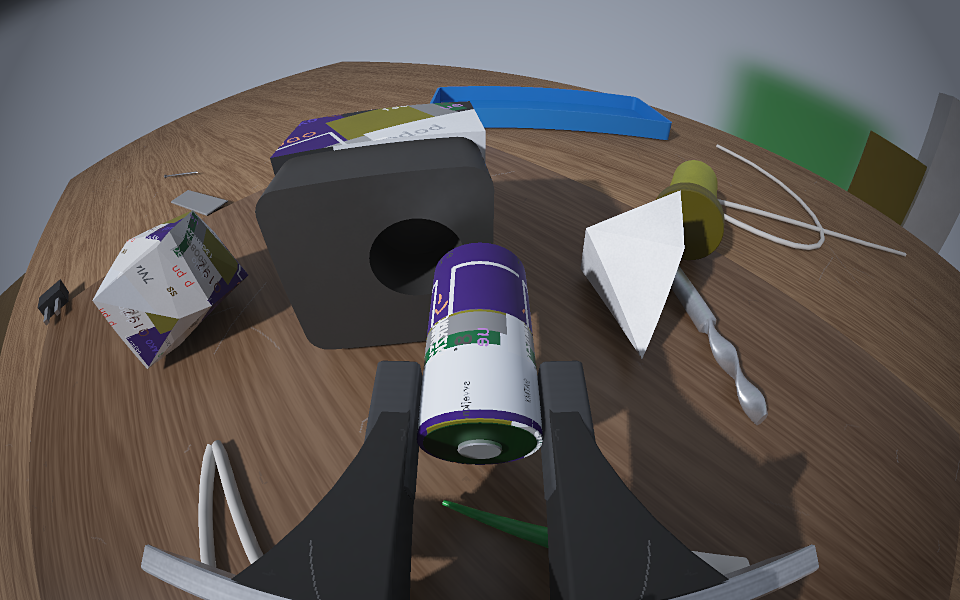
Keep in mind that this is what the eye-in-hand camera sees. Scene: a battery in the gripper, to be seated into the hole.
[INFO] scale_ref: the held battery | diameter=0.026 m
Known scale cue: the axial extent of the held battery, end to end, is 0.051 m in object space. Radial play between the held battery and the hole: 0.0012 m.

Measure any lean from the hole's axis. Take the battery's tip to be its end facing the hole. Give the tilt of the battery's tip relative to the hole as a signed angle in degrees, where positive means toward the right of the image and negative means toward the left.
+8°

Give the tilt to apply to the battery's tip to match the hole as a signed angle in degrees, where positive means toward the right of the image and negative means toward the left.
-8°

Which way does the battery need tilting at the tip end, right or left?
Left

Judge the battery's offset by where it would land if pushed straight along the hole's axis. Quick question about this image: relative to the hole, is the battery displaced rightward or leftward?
It's displaced rightward.

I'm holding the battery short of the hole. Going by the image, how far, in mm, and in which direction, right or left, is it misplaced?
17.5 mm, right

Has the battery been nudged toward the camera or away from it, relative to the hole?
Away from it

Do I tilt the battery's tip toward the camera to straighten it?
No.

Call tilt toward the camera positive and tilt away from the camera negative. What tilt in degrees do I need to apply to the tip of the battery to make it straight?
-3°

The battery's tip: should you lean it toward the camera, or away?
away
